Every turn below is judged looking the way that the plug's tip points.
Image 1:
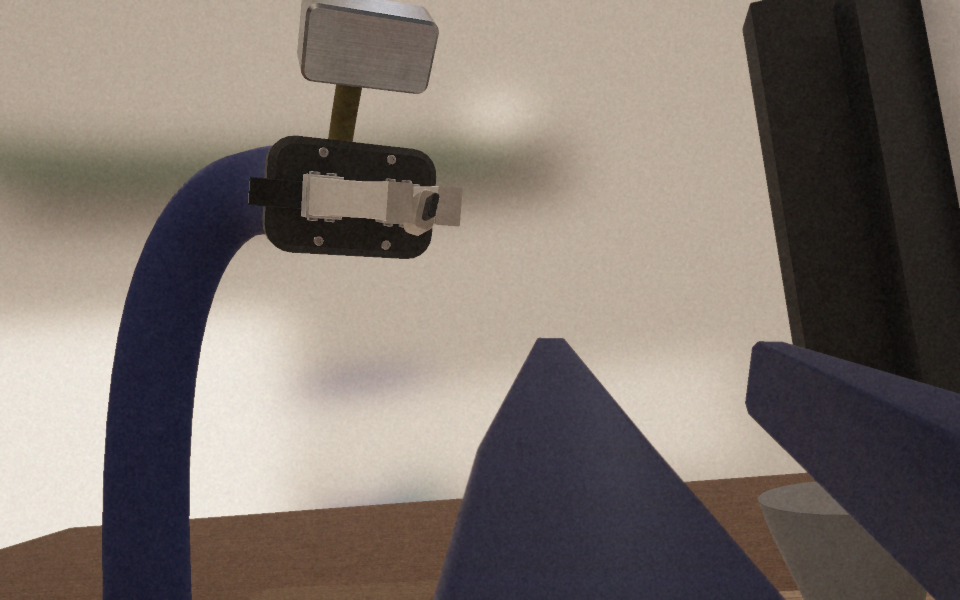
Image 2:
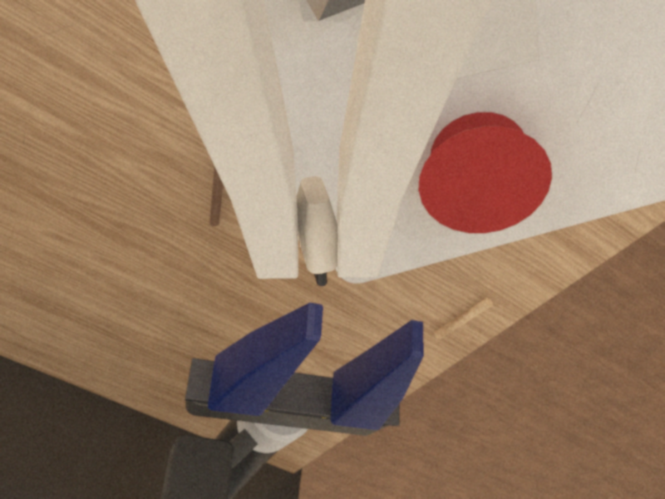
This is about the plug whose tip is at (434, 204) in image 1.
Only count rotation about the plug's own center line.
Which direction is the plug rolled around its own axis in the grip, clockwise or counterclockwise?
Counterclockwise
